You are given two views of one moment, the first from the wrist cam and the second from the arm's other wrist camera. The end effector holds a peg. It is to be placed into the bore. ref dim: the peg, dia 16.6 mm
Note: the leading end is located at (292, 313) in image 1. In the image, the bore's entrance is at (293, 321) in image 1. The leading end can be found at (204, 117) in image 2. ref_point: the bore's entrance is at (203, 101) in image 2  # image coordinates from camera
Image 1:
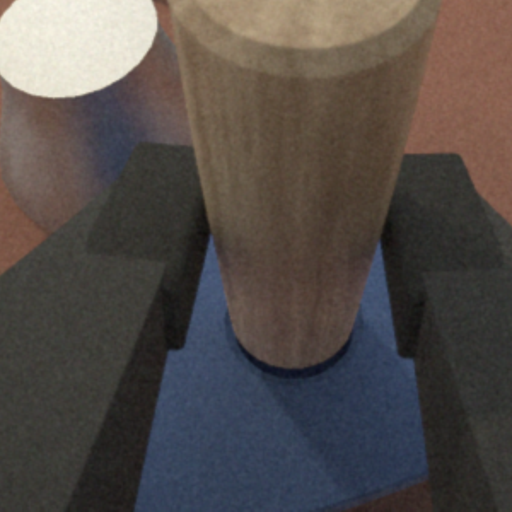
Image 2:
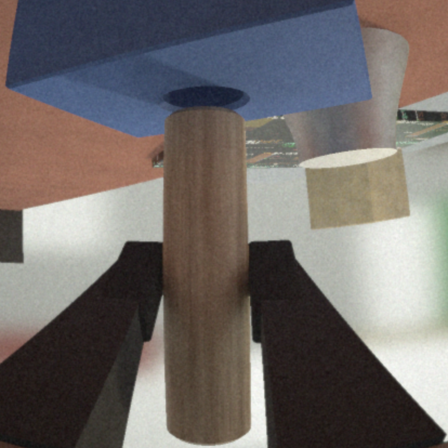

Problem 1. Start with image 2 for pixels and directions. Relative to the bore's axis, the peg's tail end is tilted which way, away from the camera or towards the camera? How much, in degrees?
towards, 1 degree
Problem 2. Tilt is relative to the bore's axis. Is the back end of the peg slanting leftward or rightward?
It slants leftward.
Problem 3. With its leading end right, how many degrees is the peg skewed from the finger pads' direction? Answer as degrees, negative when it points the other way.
0
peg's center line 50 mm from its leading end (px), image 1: (300, 111)
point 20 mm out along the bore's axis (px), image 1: (288, 268)
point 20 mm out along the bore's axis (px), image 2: (208, 197)
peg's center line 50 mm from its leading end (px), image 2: (207, 361)
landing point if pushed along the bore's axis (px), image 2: (204, 101)
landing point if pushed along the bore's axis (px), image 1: (293, 321)
